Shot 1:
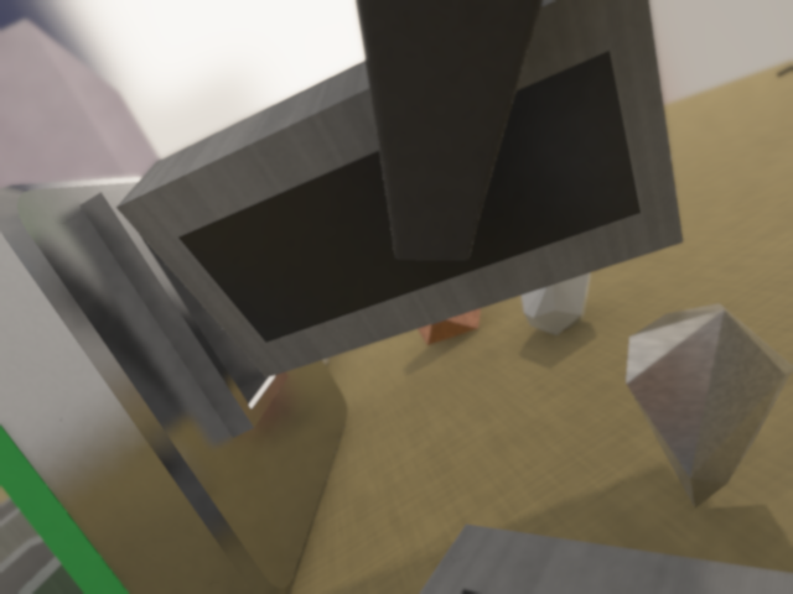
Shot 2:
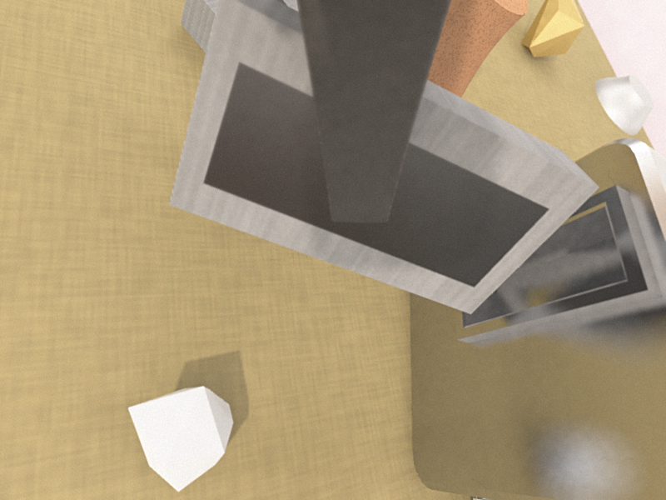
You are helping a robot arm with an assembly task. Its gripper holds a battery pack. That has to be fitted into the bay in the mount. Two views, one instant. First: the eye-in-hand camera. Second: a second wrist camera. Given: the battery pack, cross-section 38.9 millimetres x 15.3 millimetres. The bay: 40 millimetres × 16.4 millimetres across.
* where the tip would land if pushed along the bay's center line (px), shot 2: [532, 245]
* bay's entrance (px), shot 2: [525, 273]
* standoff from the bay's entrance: 6.1 mm
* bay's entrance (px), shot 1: [209, 298]
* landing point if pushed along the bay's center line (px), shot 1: [185, 291]

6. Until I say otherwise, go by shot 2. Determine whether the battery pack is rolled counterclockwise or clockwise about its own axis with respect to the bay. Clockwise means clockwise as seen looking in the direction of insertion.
counterclockwise

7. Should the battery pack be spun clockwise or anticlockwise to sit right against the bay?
clockwise
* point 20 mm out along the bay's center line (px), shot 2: [462, 249]
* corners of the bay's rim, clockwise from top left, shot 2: [460, 269], [603, 205], [624, 278], [464, 325]

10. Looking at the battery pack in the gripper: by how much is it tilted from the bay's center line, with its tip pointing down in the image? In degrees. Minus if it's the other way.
1
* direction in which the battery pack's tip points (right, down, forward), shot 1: [-0.91, 0.32, 0.27]

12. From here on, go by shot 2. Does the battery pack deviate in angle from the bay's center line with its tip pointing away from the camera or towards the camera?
towards

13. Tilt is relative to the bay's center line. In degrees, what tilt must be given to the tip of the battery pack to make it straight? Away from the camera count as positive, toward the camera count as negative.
+9°
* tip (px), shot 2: [515, 237]
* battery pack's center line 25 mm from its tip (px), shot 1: [339, 225]
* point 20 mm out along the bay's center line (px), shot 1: [298, 249]
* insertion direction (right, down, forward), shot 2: [0.87, 0.28, 0.40]
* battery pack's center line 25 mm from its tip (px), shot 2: [423, 197]
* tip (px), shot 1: [213, 276]

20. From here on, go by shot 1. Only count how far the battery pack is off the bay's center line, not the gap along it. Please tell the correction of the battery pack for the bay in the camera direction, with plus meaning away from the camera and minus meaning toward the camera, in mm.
+6.2 mm

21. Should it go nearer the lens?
No
